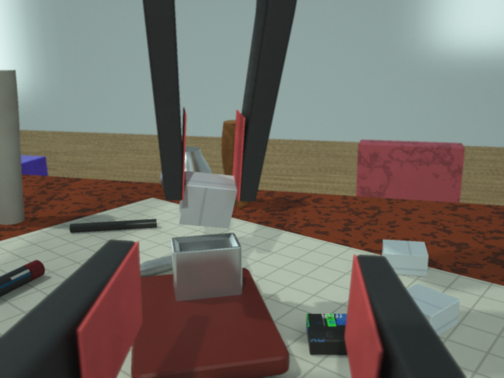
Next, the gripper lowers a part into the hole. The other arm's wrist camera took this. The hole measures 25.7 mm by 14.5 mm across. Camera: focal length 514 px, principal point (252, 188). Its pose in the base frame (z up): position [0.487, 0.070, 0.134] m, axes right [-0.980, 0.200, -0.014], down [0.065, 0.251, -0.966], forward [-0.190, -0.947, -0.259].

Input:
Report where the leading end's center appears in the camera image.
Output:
(203, 219)

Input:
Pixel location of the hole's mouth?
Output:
(205, 242)

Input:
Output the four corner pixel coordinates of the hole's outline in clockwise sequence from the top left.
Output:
(178, 239), (228, 235), (233, 245), (180, 249)

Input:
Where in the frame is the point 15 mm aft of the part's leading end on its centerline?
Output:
(208, 193)

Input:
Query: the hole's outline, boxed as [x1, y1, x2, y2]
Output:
[178, 235, 233, 249]

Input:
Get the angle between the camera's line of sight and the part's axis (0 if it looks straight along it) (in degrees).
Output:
54

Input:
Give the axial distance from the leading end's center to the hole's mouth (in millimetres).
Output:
12.1

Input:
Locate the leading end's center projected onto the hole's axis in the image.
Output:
(204, 218)

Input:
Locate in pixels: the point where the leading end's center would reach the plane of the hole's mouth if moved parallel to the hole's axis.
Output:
(204, 242)

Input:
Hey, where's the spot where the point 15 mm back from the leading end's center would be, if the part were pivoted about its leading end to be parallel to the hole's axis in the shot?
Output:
(202, 189)

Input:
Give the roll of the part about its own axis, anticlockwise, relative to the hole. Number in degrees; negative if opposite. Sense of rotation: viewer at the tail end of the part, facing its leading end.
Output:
-2

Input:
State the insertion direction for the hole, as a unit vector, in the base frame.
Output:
[0.00, 0.00, -1.00]

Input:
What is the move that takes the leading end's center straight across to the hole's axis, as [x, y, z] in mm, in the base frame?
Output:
[-0.5, 0.0, 0.0]

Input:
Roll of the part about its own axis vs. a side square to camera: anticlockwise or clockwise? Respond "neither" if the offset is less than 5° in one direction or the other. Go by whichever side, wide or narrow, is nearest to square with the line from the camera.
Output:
Anticlockwise

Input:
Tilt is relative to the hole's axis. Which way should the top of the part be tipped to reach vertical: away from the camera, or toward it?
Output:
away

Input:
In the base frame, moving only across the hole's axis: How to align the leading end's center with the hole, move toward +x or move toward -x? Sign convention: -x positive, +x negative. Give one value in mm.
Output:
0.5
